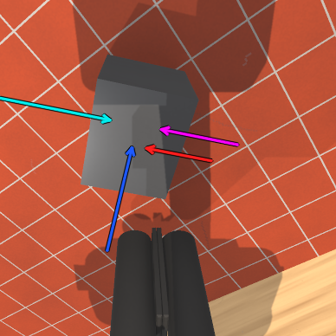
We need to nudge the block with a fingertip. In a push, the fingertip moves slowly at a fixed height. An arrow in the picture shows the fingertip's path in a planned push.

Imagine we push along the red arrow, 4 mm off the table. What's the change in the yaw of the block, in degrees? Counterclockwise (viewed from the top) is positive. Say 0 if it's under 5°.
-46
